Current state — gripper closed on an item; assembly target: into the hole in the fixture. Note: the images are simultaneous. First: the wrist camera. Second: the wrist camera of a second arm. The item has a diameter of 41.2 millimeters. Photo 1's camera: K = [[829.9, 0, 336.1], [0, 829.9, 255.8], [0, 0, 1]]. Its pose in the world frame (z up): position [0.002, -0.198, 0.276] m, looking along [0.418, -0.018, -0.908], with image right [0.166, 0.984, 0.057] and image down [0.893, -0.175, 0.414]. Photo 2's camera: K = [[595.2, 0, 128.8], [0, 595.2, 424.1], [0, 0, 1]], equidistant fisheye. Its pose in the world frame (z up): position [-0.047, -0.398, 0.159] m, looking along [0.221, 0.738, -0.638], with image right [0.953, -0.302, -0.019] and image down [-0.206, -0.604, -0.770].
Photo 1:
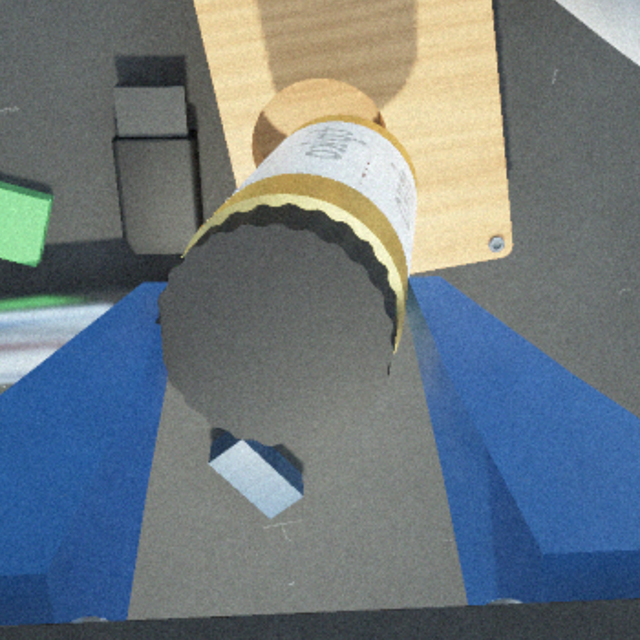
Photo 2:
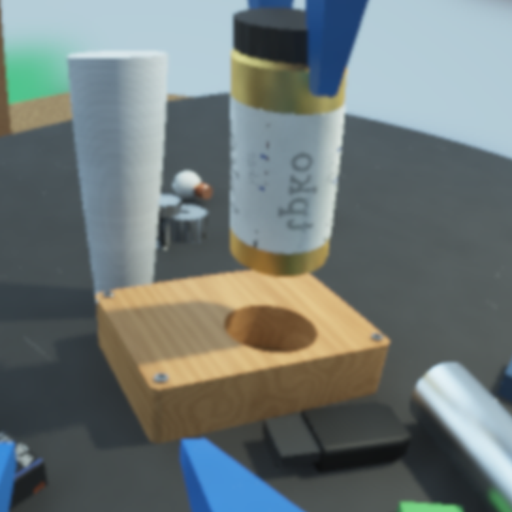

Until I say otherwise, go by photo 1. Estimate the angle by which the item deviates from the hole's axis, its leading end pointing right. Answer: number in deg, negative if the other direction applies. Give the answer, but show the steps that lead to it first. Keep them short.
Leading end at [342, 188]
50 mm back along its center line: [316, 244]
If it were straight, that would be at [357, 266]
The difference has a component of 36.5 px left
At about 4.59 px/mm, that's 36.5 / 4.59 = 8.0 mm
Its rear end leans asin(8.0 / 50) = 9° that way, so its leading end points right
Answer: 9

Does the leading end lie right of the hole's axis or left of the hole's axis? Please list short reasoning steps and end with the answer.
Leading end at [342, 188], hole at [320, 146]
Gap along the axis ≈ 34.7 mm
Pushed straight in, it lands at [335, 150]
Its miss has a component of 14.2 px right
Scale that way ≈ 3.22 px/mm
Offset = 14.2 / 3.22 = 4.4 mm
Answer: right

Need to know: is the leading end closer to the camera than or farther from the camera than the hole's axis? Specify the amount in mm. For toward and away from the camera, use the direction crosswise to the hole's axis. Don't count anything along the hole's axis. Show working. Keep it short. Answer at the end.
Photo 1: leading end at [342, 188], hole at [320, 146]
Photo 2: leading end at [278, 251], hole at [270, 327]
Let g be the gap along the axis, d the offset away from photo 1's camera, and s the offset to the right in photo 1
s ≈ 4.4 mm
In photo 1 it looks 12.0 mm out along the axis: 0.29 g + 0.96 d - 0.03 s = 12.0
In photo 2 it looks 32.6 mm out along the axis: 0.87 g + 0.26 d + 0.42 s = 32.6
Solving: g = 34.7 mm, d = 2.2 mm
Answer: farther, 2.2 mm

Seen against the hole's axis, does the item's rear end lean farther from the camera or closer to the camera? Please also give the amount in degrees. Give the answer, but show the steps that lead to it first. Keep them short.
Leading end at [342, 188]
50 mm back along its center line: [316, 244]
If it were straight, that would be at [357, 266]
The difference has a component of 25.8 px closer to the camera
At about 4.17 px/mm, that's 25.8 / 4.17 = 6.2 mm
Its rear end leans asin(6.2 / 50) = 7° that way, so its leading end points farther from the camera
Answer: closer, 7°
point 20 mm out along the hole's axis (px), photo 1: [323, 167]
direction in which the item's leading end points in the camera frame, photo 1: [0.12, -0.32, 0.94]
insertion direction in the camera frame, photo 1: [-0.06, -0.41, 0.91]
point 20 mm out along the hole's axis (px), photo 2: [275, 287]
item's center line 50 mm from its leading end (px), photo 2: [285, 144]
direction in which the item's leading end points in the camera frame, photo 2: [0.09, 0.63, 0.77]
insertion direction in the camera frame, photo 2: [0.02, 0.77, 0.64]
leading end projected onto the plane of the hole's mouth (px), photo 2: [270, 322]

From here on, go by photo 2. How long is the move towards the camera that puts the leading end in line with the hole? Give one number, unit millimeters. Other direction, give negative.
4.8

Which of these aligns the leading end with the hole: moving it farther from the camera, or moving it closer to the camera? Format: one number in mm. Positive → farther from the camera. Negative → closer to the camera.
-4.8
